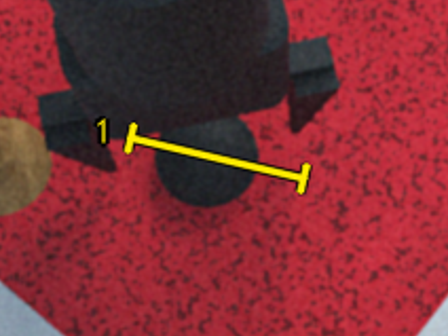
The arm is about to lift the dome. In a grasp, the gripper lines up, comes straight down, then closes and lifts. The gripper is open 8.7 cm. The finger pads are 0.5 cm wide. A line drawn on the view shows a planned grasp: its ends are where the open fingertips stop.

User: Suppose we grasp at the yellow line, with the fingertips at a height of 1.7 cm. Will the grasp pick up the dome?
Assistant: No
